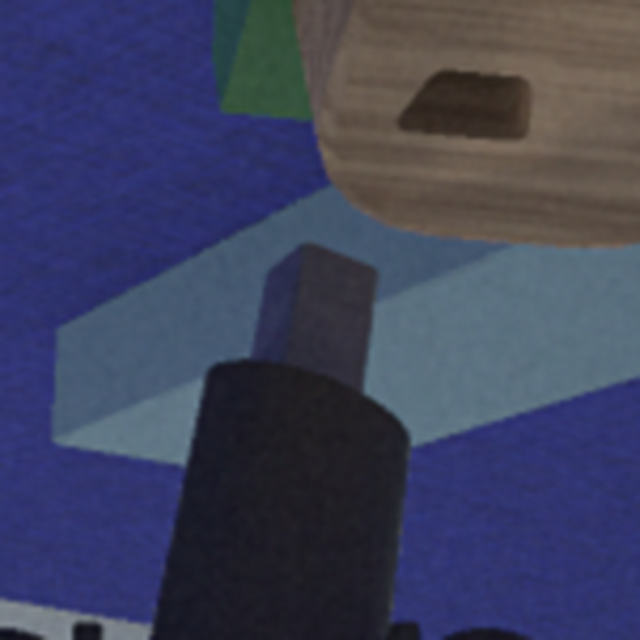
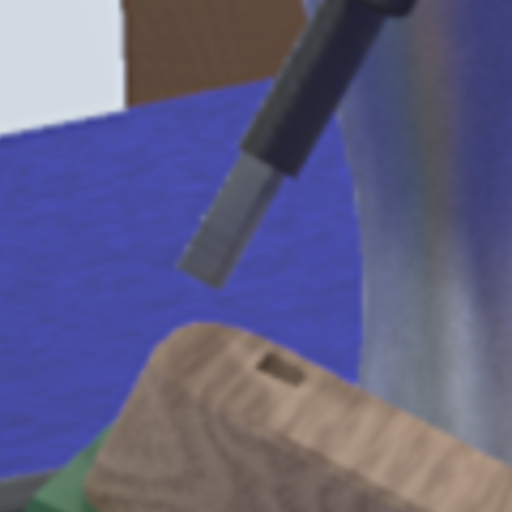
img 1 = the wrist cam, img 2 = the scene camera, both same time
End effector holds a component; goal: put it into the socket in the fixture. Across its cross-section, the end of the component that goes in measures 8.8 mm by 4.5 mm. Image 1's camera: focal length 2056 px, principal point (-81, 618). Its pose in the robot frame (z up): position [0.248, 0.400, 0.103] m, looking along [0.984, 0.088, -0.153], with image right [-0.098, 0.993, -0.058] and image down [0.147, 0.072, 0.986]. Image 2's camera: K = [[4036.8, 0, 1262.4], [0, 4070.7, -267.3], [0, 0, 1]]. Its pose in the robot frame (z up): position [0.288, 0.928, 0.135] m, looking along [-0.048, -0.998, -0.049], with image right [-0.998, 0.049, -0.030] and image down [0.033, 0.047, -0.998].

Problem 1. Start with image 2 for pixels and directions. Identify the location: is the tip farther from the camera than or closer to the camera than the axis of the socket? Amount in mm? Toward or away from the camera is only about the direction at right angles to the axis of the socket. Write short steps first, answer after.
Image 2: tip at (199, 280), socket at (282, 370)
Image 1: tip at (330, 274), socket at (471, 105)
Let g be the gap along the axis, d the offset away from image 2's camera, and s the offset to the right in image 2
s ≈ -13.5 mm
In image 2 it looks 5.0 mm out along the axis: 0.97 g + 0.26 d = 5.0
In image 1 it looks -13.0 mm across the axis (right is positive): -0.91 d + 0.42 s = -13.0
Solving: g = 3.0 mm, d = 8.1 mm
=> 8.1 mm farther

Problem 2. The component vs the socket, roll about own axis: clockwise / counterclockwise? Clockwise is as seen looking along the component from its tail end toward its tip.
clockwise

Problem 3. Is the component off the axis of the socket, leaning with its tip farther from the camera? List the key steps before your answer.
If it were straight, the component would be seen about 75° from end-on
It's seen about 89° from end-on
Its tail end leans 89 - 75 = 14° farther from the camera, so its tip points closer to the camera
=> no

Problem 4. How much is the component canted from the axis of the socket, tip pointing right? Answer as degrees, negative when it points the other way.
-1
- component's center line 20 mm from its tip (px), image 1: (301, 454)
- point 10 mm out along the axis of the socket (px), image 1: (496, 195)
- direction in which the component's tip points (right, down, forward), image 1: [0.23, -0.74, 0.64]
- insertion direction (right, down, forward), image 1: [0.00, -0.78, 0.63]
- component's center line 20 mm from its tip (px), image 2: (285, 131)
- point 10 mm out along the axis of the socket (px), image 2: (322, 295)
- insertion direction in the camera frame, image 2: [-0.48, 0.88, 0.02]
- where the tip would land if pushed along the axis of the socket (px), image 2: (187, 302)
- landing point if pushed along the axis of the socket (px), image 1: (325, 247)

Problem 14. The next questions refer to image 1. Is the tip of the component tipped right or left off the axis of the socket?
right
